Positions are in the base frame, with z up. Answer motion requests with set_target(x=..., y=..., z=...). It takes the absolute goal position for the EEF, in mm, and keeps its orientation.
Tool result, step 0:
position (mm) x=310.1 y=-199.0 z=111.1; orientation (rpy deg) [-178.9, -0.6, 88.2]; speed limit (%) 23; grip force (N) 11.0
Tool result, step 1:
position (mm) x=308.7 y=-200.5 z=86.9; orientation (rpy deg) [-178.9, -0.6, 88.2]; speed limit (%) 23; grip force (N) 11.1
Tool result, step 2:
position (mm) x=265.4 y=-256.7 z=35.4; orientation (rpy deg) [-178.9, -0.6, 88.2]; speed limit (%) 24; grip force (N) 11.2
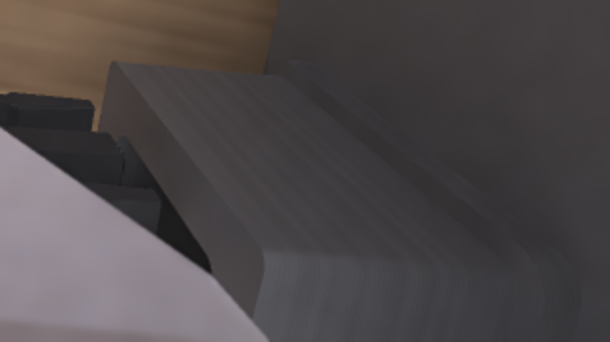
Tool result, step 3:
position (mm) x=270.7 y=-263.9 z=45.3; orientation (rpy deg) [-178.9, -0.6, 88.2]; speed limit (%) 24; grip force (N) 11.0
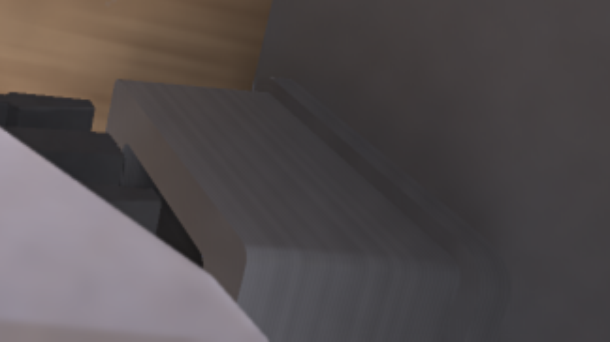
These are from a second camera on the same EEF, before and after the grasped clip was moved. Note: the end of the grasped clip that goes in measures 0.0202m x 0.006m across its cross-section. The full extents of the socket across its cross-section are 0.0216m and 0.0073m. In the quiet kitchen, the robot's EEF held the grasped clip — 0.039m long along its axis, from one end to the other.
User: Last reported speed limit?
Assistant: 24%
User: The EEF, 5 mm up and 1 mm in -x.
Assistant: set_target(x=269.7, y=-263.9, z=50.3)
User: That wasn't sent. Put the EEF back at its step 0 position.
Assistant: set_target(x=310.1, y=-199.0, z=111.1)
